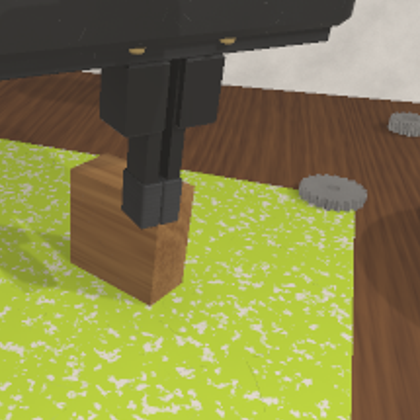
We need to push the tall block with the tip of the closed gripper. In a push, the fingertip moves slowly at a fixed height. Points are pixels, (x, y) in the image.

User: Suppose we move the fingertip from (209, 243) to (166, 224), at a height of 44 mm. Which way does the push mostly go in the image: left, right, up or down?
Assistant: left

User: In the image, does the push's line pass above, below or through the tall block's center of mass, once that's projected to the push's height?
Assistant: Through it

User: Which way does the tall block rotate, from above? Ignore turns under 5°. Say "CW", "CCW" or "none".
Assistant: none
